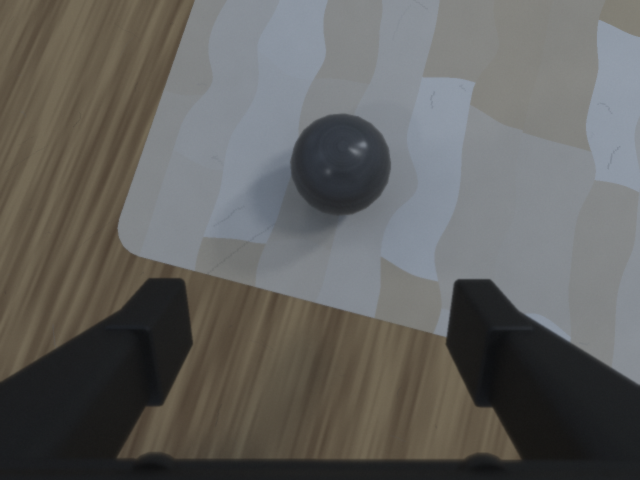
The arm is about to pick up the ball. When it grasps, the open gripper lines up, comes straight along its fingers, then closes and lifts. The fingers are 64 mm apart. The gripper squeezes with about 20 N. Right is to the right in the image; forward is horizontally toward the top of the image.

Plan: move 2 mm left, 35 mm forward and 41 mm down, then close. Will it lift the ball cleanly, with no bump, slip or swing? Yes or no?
No

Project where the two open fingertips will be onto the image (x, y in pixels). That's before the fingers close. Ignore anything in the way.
(224, 212) and (401, 212)

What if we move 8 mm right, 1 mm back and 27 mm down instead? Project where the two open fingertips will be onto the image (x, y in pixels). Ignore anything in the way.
(243, 314) and (447, 314)

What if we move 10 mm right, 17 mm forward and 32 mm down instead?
(251, 258) and (444, 259)

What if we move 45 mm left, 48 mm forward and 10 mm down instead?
(53, 144) and (273, 145)
